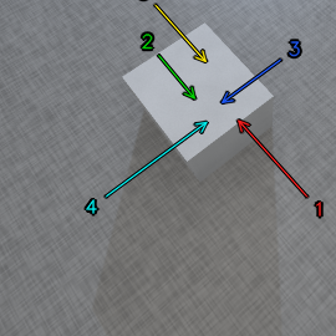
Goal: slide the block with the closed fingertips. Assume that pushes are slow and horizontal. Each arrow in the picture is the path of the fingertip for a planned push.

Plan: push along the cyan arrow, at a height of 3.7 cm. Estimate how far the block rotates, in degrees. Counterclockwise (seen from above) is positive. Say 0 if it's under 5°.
20
